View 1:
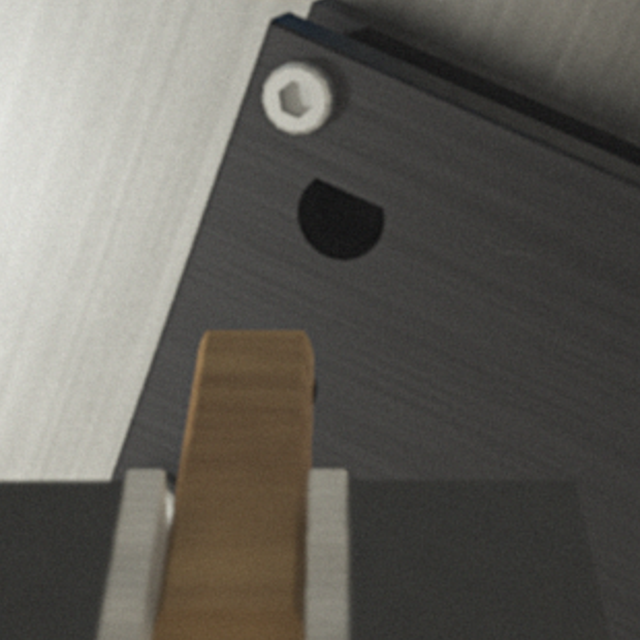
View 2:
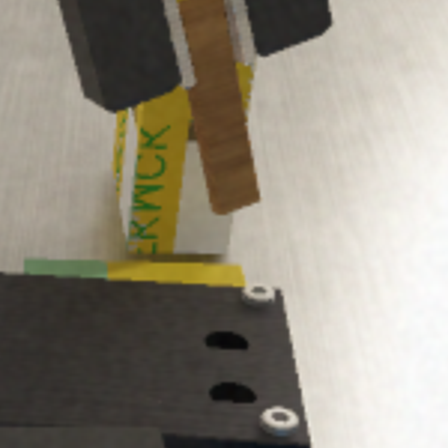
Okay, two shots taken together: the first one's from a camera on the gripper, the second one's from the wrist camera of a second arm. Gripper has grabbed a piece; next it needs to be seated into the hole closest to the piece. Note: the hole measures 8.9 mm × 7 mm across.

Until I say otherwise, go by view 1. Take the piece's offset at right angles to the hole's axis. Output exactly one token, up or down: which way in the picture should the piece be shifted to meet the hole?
up
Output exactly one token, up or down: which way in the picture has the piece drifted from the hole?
down
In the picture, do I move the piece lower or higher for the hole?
Move it higher in the picture.
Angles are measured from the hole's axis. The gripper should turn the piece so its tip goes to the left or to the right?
So the tip goes to the right.
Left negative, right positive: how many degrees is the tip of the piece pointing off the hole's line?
-16°
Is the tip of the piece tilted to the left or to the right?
The tip is tilted to the left.
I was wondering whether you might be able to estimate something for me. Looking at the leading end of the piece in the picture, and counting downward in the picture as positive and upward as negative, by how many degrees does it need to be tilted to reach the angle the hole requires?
+6°
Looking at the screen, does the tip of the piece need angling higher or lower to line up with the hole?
Lower
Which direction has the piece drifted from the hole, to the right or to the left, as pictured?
It has drifted to the right.
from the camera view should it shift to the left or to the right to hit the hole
to the left
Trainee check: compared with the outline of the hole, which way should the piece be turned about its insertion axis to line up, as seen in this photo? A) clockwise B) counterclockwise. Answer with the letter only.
A
